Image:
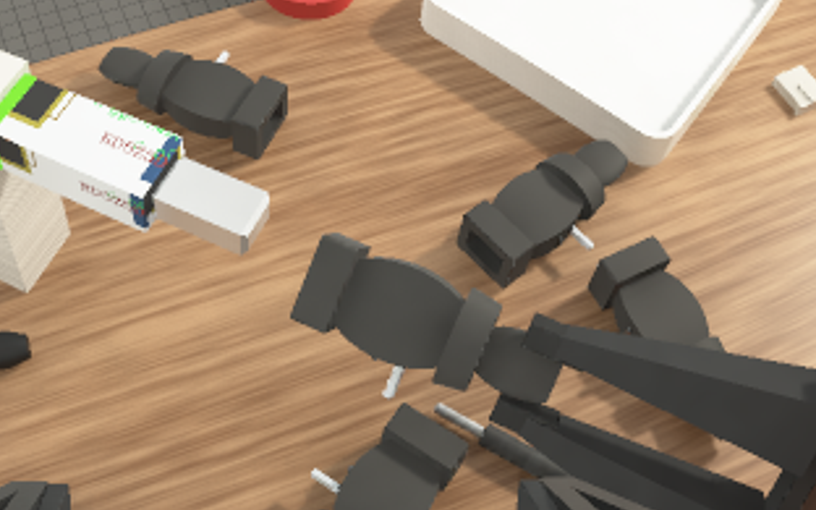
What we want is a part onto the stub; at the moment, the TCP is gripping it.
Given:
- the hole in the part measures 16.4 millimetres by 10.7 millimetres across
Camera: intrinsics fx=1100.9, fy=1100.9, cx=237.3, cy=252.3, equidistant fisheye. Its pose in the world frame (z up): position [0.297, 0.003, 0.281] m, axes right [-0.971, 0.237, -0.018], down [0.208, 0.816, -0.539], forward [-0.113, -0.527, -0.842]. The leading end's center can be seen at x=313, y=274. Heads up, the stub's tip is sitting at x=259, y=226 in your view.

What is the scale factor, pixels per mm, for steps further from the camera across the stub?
1.0
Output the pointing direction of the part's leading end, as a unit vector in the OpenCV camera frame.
[-0.88, -0.39, 0.27]
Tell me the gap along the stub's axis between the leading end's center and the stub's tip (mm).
16.4
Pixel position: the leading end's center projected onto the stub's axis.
x=314, y=249
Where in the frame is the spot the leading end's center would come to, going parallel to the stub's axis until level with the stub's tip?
x=260, y=251
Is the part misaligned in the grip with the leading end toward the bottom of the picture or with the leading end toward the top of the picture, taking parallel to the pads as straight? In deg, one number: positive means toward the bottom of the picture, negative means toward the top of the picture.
0.0
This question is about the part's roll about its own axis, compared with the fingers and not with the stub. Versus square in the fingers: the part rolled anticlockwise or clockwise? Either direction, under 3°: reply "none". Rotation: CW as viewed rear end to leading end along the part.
Clockwise
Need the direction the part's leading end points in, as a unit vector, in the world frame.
[0.75, -0.67, 0.00]
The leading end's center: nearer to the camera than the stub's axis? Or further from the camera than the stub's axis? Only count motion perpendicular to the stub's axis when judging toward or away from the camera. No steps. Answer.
Further
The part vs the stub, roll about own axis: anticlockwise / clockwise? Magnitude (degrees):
38.2° anticlockwise
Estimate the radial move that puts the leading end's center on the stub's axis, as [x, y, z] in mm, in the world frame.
[0.7, 0.8, 14.1]
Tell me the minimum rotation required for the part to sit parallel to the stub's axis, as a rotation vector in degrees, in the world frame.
[0, 0, 0]
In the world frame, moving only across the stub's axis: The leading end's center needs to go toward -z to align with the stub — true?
No
